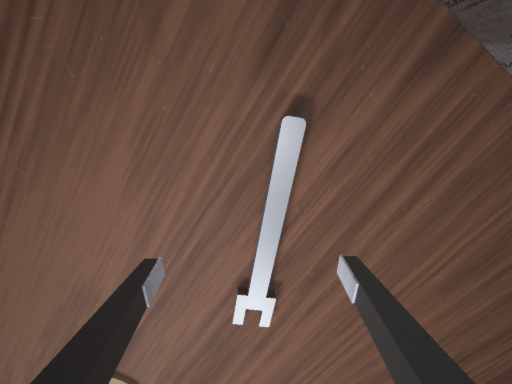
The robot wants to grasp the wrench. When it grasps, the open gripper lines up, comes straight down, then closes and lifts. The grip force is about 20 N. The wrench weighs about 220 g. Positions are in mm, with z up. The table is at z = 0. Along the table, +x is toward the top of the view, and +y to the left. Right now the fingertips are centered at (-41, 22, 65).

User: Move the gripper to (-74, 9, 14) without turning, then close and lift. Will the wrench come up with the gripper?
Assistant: No

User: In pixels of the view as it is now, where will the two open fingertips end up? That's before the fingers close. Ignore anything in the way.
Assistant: (213, 253) and (325, 252)

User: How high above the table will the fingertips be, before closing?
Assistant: 14 mm

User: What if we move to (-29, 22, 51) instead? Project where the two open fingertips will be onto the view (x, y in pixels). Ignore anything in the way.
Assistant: (169, 228) and (331, 227)

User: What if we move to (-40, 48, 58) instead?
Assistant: (117, 255) and (284, 253)
